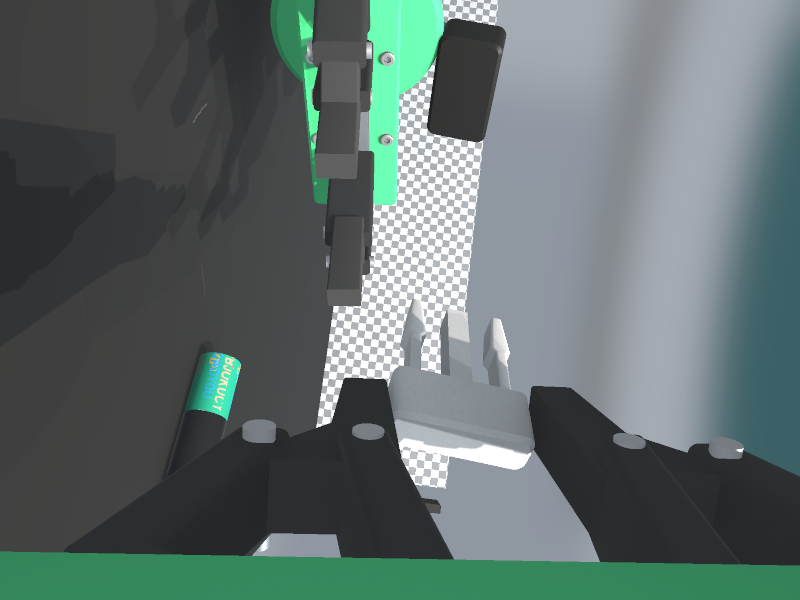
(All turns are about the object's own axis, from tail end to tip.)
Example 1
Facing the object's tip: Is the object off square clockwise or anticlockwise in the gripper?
anticlockwise

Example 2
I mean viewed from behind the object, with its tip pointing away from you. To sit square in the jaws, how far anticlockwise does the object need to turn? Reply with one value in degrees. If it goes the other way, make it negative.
9
